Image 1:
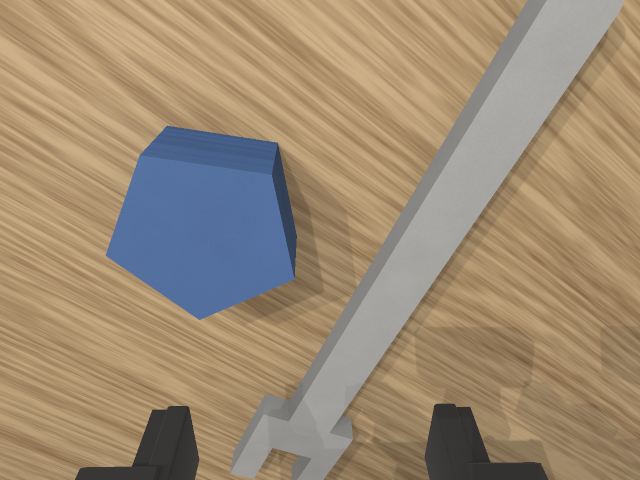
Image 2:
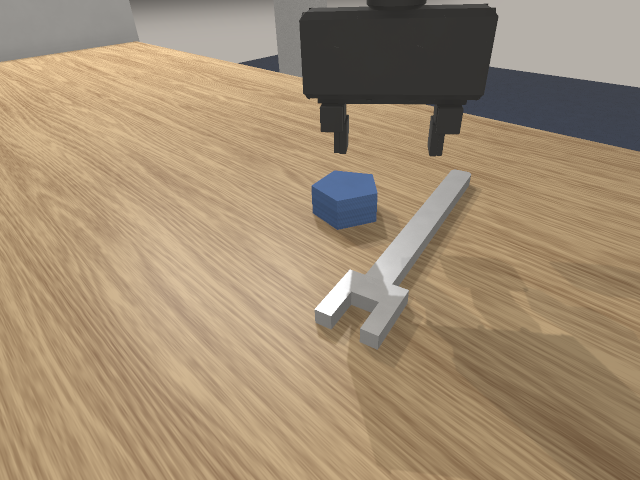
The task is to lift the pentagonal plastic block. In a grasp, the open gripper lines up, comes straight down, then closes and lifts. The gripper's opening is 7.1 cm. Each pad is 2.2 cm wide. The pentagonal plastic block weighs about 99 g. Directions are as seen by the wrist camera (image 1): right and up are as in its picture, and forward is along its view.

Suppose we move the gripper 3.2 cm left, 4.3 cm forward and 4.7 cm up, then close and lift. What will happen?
A finger hits the pentagonal plastic block on the way in.

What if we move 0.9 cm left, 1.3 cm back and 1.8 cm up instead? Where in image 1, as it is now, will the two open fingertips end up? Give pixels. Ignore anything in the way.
(147, 387) and (405, 384)

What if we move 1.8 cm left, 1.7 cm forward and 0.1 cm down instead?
(155, 416) and (364, 415)

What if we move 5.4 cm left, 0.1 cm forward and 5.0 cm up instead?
(17, 266) and (250, 266)
